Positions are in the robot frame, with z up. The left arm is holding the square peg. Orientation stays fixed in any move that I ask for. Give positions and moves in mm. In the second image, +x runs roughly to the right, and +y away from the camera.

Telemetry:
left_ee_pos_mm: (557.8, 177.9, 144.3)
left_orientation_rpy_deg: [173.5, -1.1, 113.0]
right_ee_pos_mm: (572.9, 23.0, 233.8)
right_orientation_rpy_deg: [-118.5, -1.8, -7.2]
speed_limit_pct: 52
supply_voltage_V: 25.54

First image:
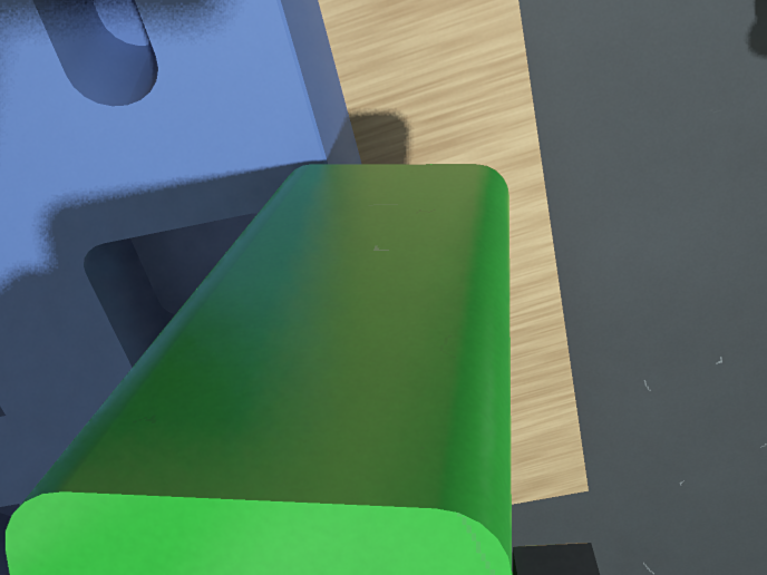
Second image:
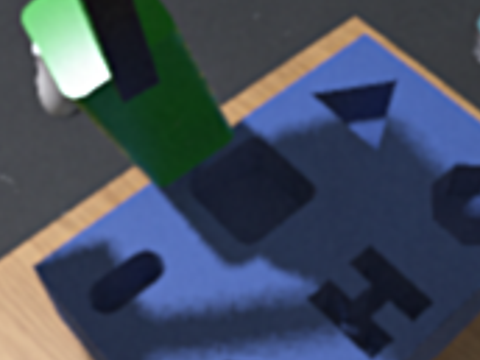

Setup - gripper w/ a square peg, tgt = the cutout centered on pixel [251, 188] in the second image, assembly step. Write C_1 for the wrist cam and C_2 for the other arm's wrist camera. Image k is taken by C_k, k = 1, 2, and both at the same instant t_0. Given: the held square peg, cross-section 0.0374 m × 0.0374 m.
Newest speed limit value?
52%
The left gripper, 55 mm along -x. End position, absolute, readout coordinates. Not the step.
(502.8, 177.9, 144.3)
